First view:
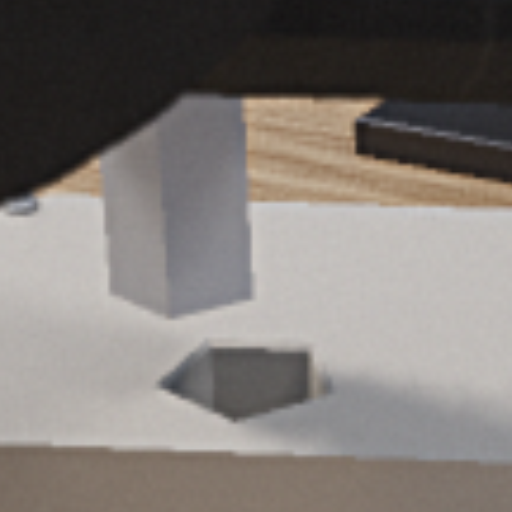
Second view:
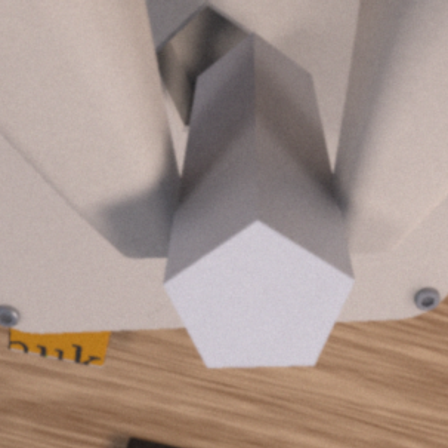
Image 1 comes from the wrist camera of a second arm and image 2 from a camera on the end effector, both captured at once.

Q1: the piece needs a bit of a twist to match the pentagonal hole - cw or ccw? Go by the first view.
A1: ccw
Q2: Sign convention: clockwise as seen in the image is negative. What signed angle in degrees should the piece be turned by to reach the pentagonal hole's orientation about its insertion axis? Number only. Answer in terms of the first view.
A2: 2
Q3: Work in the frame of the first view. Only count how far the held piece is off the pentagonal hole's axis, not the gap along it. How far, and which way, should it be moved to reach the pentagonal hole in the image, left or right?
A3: 6.8 mm right
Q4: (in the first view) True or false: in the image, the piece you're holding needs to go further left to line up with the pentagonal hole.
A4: False
